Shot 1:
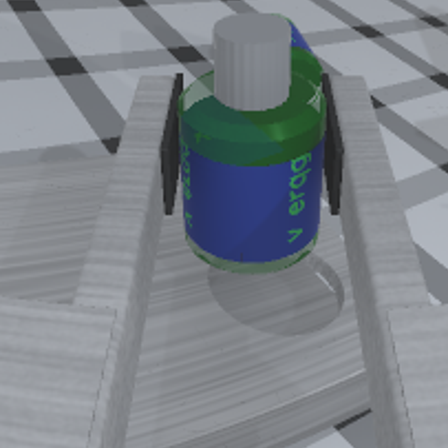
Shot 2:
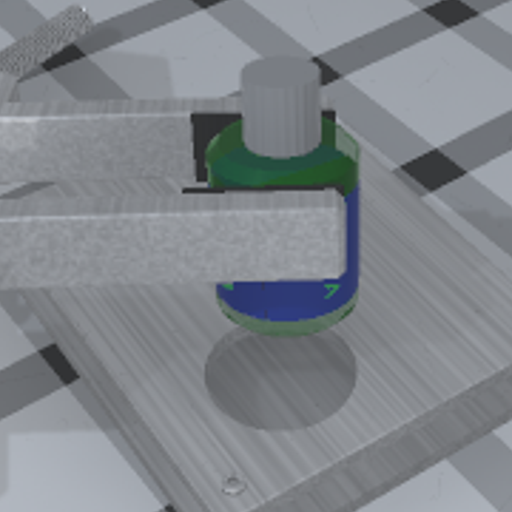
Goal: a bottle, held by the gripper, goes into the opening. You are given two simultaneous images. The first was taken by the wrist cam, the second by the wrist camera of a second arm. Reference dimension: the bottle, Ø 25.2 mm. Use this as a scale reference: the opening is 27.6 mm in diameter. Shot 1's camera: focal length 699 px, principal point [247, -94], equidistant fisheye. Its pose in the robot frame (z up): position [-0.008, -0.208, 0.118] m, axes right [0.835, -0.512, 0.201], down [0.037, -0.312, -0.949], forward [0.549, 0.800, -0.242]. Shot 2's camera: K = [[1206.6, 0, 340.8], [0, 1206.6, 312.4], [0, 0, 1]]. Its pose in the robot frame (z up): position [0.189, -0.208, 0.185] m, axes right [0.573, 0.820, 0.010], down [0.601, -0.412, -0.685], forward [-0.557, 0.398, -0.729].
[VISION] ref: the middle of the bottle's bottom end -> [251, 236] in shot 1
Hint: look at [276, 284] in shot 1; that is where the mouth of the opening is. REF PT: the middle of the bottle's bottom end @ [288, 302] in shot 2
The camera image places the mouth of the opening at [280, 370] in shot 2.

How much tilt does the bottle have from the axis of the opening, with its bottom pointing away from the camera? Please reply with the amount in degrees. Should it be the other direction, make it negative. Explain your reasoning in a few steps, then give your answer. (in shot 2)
If it were straight, the bottle would be seen about 44° from end-on
It's seen about 55° from end-on
Its top leans 55 - 44 = 11° farther from the camera, so its bottom points closer to the camera
Answer: -11

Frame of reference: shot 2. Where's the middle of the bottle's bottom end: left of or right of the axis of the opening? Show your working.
Bottom at [288, 302], opening at [280, 370]
Gap along the axis ≈ 10.2 mm
Pushed straight in, it lands at [289, 340]
Its miss has a component of 9.6 px right
Scale that way ≈ 5.47 px/mm
Offset = 9.6 / 5.47 = 1.8 mm
Answer: right

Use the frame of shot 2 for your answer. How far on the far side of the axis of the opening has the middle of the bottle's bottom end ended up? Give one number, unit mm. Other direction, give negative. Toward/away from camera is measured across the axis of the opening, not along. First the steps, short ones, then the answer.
Shot 2: bottom at [288, 302], opening at [280, 370]
Shot 1: bottom at [251, 236], opening at [276, 284]
Let g be the gap along the axis, d the offset away from shot 2's camera, and s the offset to the right in shot 2
s ≈ 1.8 mm
In shot 2 it looks 12.1 mm out along the axis: 0.65 g + 0.76 d = 12.1
In shot 1 it looks 7.4 mm out along the axis: 0.73 g - 0.17 d + 0.66 s = 7.4
Solving: g = 10.2 mm, d = 7.2 mm
Answer: 7.2
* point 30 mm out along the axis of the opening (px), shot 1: [314, 166]
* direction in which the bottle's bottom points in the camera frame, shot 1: [0.00, 0.97, 0.25]
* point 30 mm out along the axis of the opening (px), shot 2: [275, 250]
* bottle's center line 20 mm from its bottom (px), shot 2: [284, 205]
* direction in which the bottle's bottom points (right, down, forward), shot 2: [0.00, 0.82, 0.58]
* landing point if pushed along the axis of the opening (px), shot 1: [241, 273]
